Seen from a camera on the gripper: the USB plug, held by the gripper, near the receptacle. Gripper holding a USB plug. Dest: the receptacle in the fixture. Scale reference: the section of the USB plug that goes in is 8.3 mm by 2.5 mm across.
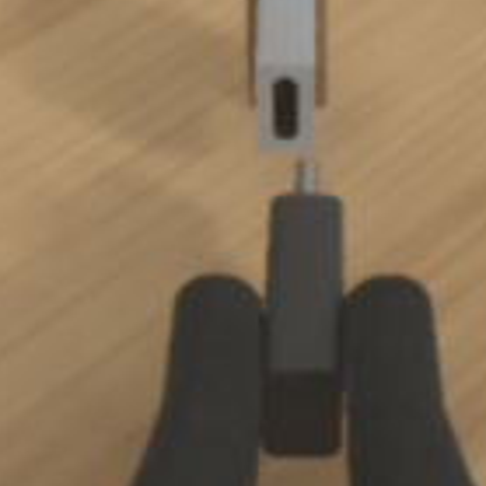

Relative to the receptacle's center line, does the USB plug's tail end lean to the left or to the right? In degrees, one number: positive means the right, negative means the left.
-1
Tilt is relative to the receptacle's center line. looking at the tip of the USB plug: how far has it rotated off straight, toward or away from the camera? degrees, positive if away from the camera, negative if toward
+2°
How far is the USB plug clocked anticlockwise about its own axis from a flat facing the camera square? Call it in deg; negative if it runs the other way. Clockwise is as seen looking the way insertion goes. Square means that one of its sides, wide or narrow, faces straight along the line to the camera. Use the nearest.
1
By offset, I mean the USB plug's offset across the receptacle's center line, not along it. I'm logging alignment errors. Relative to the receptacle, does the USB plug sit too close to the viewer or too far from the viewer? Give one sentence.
It sits too far from the viewer.
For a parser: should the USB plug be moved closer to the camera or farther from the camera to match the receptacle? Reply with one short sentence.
It should be moved closer to the camera.
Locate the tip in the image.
[307, 187]
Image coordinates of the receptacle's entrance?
[285, 109]
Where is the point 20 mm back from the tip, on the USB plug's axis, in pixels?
[303, 331]
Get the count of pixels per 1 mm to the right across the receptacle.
9.8
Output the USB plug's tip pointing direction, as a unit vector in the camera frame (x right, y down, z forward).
[0.02, -0.66, 0.75]
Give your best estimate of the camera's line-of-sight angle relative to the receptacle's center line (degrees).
40
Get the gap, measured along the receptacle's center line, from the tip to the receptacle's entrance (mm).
8.8
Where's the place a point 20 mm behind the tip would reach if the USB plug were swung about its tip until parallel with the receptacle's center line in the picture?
[308, 337]
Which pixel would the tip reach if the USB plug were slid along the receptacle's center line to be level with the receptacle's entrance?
[307, 129]
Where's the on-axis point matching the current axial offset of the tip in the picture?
[284, 167]
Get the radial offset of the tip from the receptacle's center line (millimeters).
3.5
